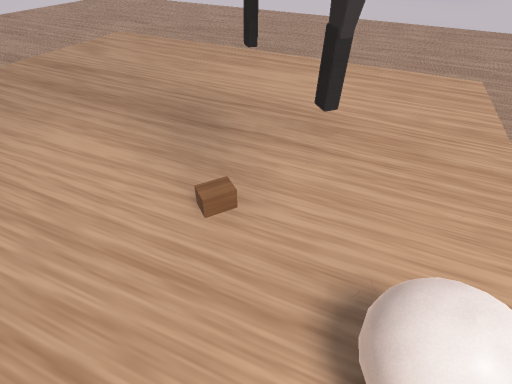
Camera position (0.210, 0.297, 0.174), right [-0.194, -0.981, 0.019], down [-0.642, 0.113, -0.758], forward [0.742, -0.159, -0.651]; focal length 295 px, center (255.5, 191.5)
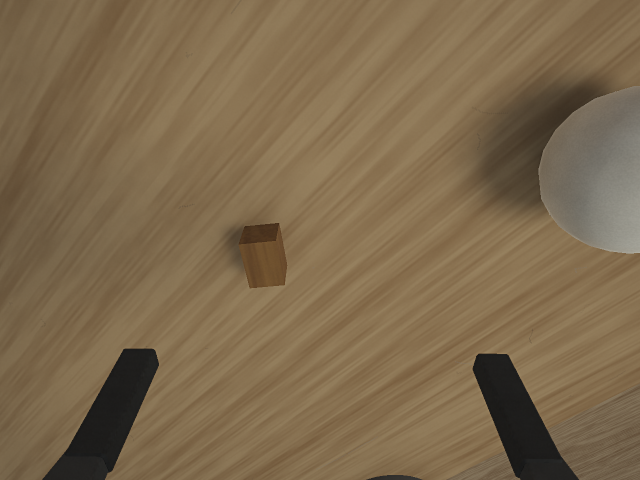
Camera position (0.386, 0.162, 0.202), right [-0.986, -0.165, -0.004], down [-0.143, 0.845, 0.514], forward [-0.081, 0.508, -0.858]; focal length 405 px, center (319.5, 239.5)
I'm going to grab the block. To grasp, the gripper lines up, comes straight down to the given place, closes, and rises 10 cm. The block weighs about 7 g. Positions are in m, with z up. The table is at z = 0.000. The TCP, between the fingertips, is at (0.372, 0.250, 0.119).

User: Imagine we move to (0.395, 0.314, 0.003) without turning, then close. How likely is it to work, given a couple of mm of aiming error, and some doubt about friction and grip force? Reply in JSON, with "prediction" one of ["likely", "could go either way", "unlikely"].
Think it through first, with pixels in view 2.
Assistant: Open fingertips: (190, 280) and (339, 282)
Their height above the table: 0.003 m
Way in: clear.
Between the pads: nothing. They close 0.005 m to the side of it.
Answer: {"prediction": "unlikely"}

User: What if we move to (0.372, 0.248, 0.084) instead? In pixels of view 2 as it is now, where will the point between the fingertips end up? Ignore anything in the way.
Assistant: (319, 279)

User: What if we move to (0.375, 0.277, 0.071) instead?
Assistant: (302, 313)

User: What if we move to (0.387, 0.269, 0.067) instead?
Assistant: (275, 289)

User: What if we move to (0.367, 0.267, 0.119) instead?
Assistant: (325, 397)

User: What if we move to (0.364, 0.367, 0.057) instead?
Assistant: (299, 419)

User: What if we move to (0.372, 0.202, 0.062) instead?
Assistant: (340, 137)

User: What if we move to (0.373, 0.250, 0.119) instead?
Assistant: (312, 358)

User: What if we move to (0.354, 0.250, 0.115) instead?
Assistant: (377, 355)
